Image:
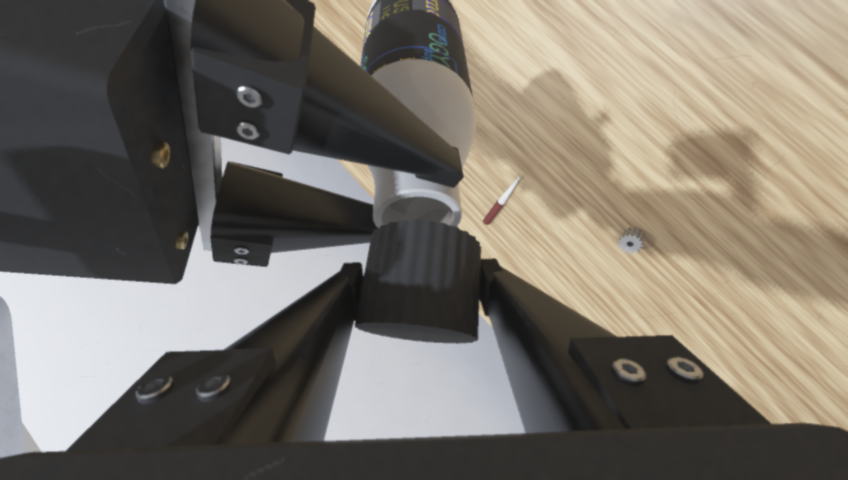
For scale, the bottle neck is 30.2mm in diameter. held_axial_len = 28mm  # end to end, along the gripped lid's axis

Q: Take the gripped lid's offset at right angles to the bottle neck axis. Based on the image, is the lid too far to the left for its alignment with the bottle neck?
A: No
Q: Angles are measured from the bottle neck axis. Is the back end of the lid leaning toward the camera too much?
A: No
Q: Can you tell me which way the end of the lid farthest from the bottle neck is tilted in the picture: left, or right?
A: Left
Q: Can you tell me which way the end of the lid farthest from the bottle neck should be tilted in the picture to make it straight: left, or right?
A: Right
